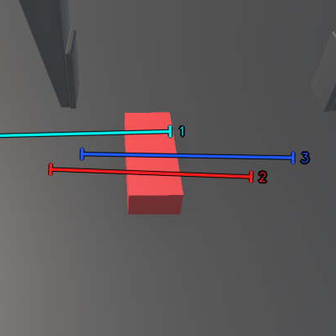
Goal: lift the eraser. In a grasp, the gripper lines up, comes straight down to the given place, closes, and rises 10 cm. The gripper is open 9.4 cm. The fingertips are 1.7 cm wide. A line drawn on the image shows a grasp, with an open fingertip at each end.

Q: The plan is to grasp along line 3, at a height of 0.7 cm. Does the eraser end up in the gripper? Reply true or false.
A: true
